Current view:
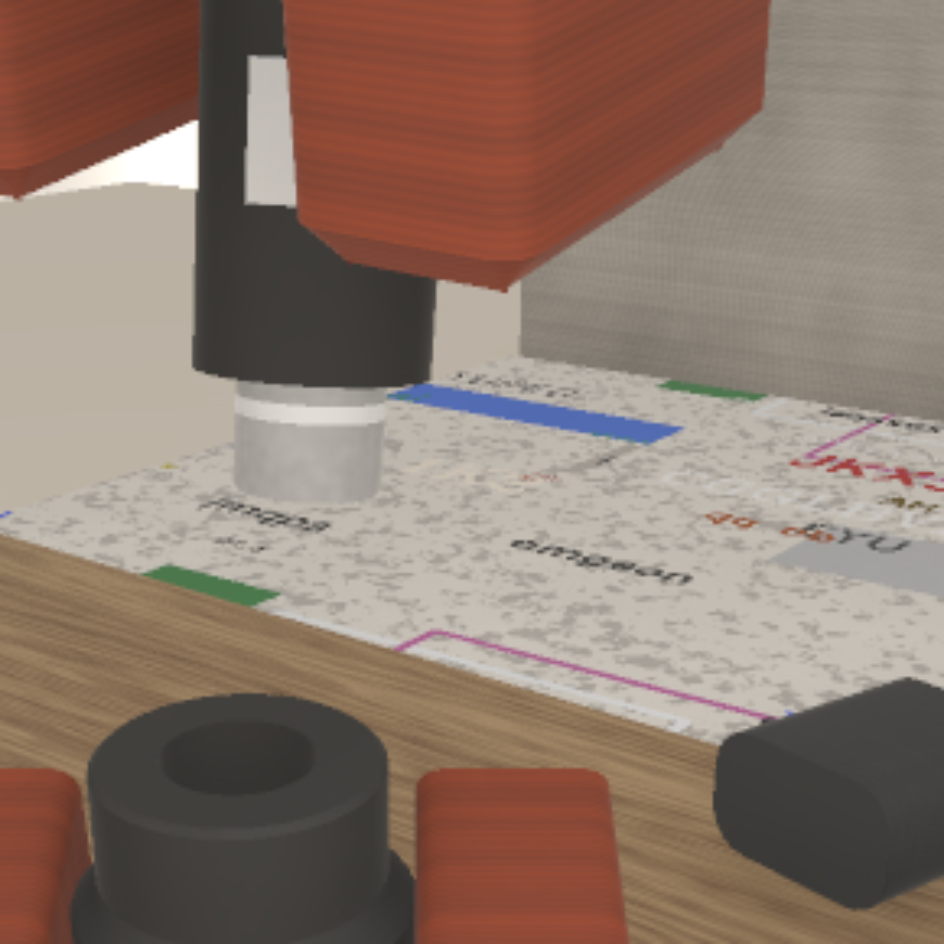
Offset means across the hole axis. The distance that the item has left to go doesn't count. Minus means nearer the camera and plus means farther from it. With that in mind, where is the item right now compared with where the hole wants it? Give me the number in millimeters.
+1 mm

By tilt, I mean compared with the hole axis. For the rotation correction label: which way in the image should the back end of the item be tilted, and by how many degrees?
Left, 4°

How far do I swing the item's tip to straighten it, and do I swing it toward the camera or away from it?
10°, away from the camera

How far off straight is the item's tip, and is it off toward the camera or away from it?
10°, toward the camera

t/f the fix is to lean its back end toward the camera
true

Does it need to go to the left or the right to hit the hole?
left

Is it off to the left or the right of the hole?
right

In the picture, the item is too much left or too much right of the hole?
Too much right
